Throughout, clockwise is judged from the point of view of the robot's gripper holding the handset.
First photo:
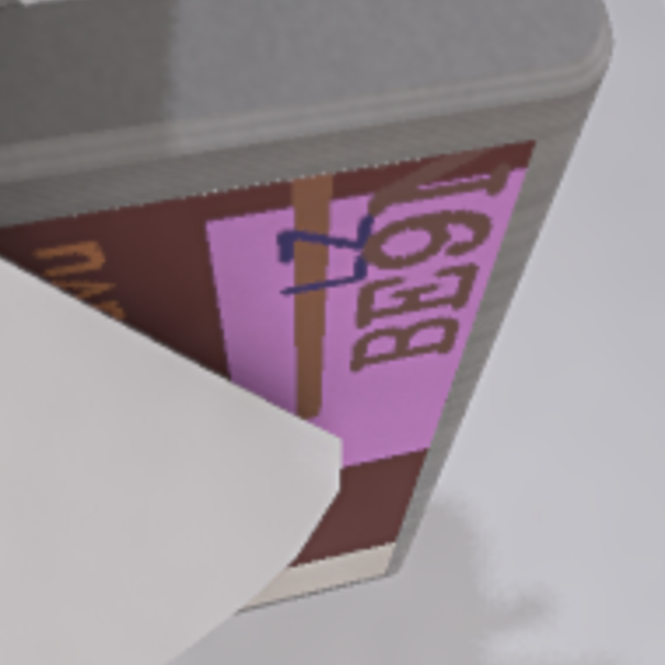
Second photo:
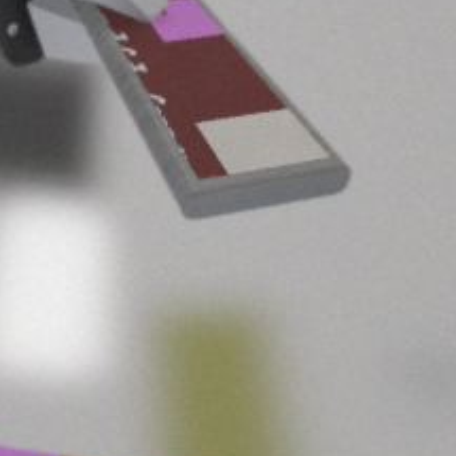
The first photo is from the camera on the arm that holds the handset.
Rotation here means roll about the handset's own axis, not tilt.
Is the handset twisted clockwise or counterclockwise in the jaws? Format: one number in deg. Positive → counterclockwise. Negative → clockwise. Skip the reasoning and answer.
16
